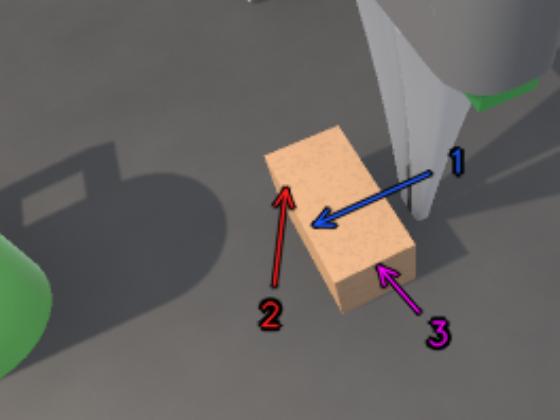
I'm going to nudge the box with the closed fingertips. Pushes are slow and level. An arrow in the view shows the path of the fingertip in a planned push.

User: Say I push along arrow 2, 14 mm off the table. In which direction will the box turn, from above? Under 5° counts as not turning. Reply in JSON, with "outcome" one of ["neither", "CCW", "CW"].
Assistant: {"outcome": "CW"}

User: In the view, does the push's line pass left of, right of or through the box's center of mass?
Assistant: Left of it

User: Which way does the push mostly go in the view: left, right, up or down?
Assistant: up
